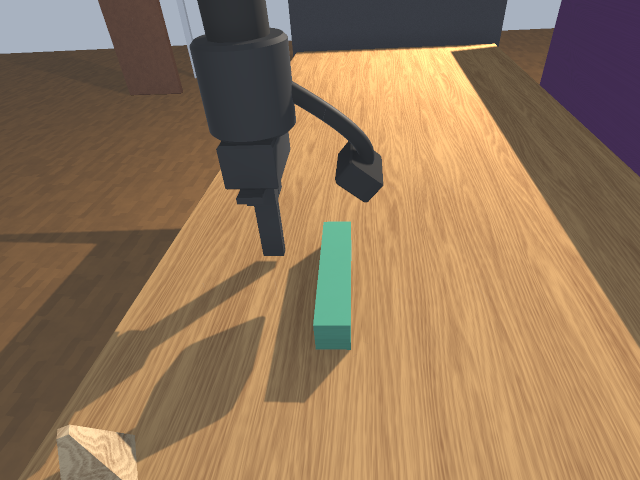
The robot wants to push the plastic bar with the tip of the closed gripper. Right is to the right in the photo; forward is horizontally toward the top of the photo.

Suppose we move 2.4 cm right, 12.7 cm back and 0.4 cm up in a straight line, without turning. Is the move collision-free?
Yes.
